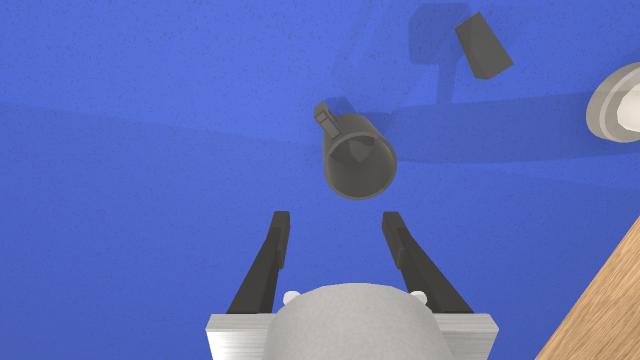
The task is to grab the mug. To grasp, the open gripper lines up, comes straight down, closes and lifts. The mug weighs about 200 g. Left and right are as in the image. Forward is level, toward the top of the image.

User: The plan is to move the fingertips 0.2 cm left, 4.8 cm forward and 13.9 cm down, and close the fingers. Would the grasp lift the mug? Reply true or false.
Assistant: false

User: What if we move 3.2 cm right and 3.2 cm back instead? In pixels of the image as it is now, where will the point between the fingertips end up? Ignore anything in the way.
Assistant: (386, 265)

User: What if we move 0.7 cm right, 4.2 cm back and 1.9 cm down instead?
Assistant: (343, 257)
